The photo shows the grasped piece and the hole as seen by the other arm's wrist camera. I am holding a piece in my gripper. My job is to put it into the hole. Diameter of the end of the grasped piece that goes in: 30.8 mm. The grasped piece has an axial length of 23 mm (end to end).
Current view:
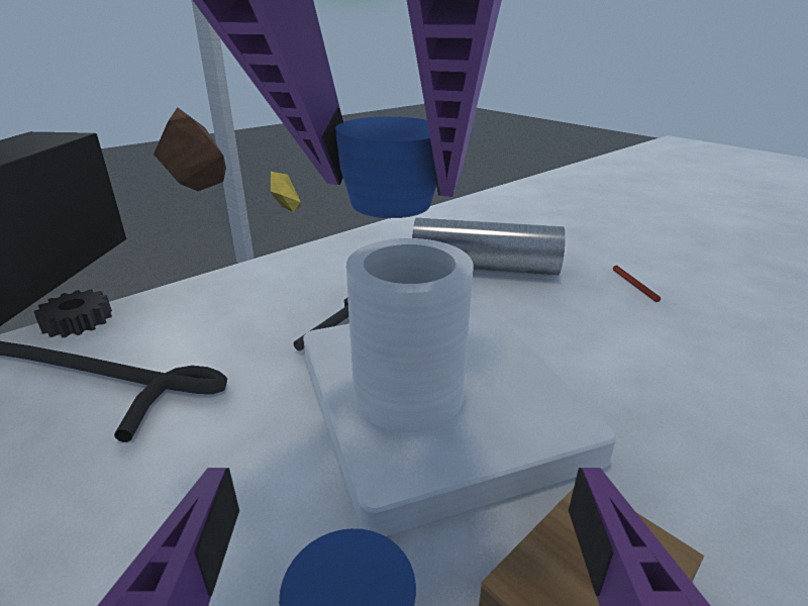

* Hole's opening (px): (409, 262)
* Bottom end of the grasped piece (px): (391, 203)
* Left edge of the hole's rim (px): (363, 262)
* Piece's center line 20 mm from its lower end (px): (391, 139)
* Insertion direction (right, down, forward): [0.00, 0.87, 0.49]
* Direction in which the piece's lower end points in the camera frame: [-0.02, 0.86, 0.51]
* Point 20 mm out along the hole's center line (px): (410, 205)
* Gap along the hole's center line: 20.4 mm
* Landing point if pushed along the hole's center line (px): (391, 262)
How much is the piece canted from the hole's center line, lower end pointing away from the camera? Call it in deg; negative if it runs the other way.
1
